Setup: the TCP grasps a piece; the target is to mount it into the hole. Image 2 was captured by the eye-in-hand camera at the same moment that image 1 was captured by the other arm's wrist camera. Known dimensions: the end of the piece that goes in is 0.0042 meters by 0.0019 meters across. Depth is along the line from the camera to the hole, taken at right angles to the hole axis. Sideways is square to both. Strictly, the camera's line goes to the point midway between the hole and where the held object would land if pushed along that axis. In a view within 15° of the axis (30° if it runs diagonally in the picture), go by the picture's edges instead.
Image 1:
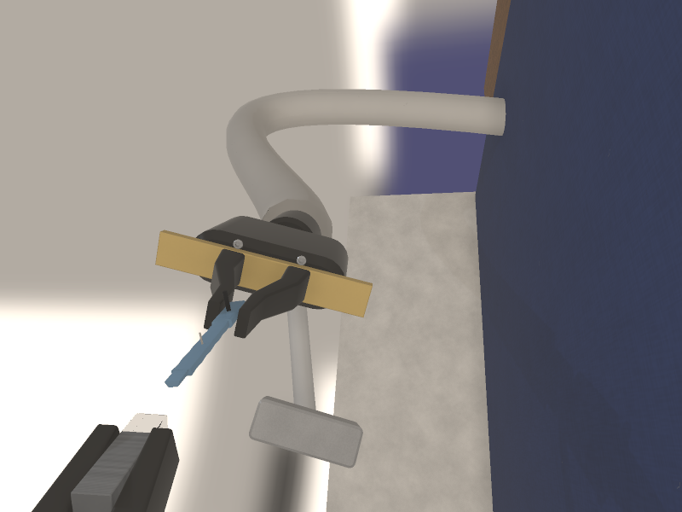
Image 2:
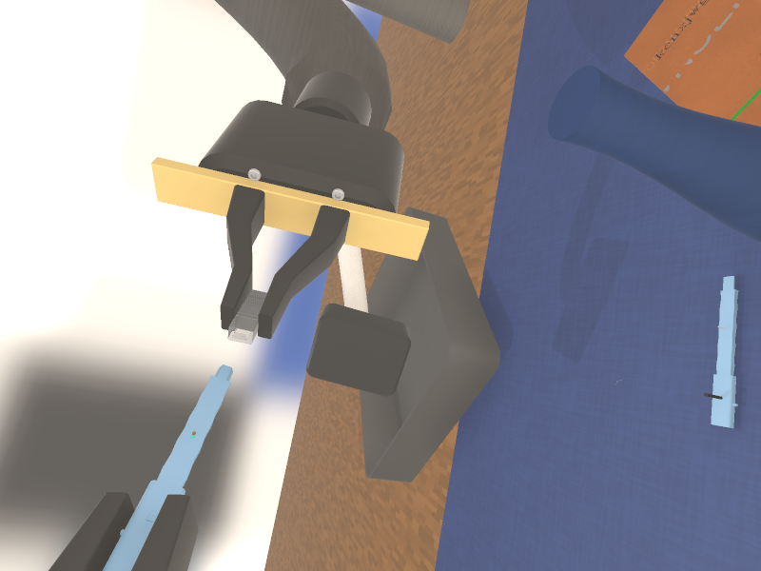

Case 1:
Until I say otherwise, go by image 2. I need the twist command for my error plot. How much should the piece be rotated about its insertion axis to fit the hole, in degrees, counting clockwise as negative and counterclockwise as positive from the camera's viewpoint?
11.0°
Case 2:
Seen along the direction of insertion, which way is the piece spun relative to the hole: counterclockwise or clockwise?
It's spun clockwise.
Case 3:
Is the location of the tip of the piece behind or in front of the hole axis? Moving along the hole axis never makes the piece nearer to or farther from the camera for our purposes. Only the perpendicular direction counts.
behind
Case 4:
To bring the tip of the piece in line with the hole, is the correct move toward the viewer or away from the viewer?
toward
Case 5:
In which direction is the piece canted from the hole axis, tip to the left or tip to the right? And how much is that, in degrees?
left, 1.4 degrees
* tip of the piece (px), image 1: [172, 384]
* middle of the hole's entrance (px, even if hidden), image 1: [152, 422]
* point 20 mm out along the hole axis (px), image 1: [185, 378]
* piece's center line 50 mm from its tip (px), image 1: [230, 313]
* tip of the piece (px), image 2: [226, 368]
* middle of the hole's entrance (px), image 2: [239, 336]
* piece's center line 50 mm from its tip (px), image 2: [145, 533]
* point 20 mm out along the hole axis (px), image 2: [216, 378]
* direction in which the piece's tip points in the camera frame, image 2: [0.02, -0.48, 0.88]
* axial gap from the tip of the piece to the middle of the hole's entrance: 11.4 mm
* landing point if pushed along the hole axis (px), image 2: [239, 345]
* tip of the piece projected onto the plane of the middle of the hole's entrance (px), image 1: [152, 410]
